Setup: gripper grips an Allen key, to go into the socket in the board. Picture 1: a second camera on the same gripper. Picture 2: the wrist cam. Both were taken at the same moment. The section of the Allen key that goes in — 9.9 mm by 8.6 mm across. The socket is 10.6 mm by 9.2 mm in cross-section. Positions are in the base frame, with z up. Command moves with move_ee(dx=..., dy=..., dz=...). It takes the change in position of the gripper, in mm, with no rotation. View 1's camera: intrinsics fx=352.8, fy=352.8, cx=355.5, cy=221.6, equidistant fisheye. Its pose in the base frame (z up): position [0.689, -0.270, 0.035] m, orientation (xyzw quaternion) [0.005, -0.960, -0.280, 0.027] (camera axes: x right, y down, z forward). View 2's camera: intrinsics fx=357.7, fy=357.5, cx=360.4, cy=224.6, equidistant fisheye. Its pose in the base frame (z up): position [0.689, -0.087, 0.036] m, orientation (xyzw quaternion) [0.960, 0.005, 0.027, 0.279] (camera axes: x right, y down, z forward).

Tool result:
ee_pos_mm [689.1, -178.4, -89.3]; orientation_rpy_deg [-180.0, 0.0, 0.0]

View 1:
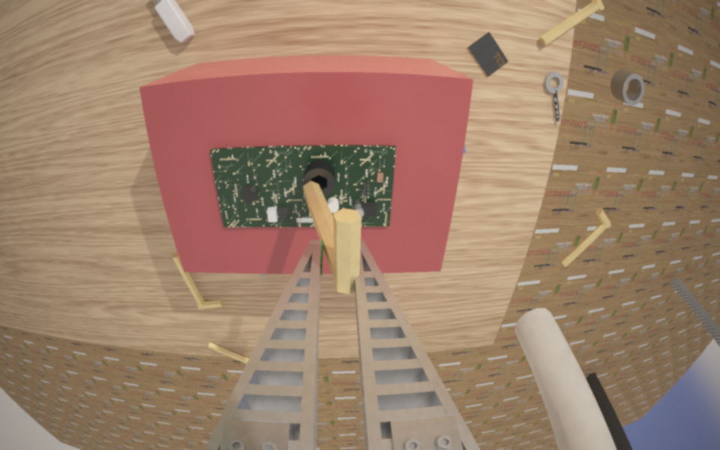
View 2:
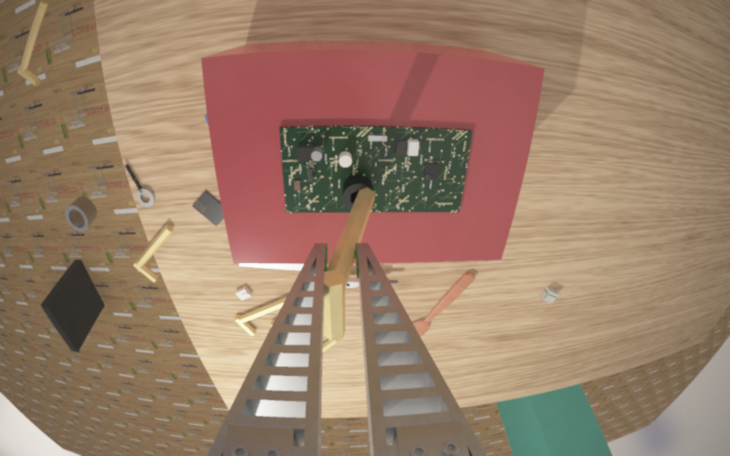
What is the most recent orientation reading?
[-180.0, 0.0, 0.0]

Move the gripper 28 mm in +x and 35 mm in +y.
move_ee(dx=28.0, dy=35.0, dz=0.0)
